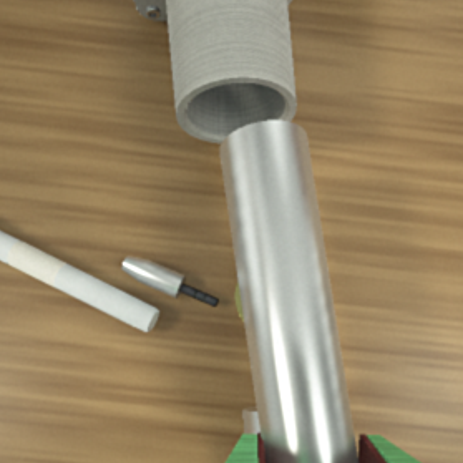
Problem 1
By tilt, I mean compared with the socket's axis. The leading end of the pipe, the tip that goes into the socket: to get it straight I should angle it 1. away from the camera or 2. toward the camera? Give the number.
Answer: 2

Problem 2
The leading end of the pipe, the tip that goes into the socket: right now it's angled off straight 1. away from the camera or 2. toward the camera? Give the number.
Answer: 1

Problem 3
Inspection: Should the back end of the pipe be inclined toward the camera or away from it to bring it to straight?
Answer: The back end should be inclined 3° away from the camera.

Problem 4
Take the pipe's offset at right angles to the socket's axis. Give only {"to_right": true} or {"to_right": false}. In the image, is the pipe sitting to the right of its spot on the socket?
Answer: {"to_right": true}

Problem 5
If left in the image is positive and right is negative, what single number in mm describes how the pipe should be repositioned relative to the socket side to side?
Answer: +6.7 mm

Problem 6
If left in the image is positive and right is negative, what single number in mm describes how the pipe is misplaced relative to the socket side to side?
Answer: -6.7 mm

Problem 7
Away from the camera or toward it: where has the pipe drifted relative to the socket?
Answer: Toward it

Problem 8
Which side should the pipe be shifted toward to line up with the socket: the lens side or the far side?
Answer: the far side

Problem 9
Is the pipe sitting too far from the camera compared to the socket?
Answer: No

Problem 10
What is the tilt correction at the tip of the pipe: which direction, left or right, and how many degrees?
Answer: Right, 3°
